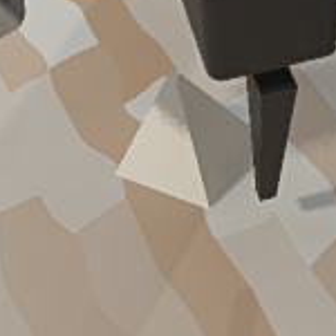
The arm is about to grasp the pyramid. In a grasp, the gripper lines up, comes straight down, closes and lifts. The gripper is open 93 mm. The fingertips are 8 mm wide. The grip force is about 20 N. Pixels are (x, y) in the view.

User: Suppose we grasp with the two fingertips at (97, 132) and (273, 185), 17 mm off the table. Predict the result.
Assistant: It's held firmly, and lifts cleanly.
